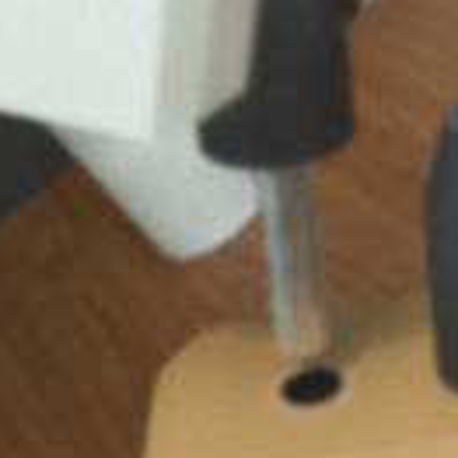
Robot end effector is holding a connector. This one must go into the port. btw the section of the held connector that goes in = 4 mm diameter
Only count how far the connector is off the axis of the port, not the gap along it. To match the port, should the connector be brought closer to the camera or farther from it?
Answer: Closer
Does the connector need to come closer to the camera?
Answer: Yes.
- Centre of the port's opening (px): (312, 387)
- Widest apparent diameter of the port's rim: 66 px
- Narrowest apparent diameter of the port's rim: 39 px
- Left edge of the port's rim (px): (279, 393)
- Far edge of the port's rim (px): (309, 368)
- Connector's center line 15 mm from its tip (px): (283, 171)
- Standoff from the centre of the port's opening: 2.7 mm
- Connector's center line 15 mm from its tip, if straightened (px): (283, 171)
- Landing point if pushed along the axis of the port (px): (308, 377)
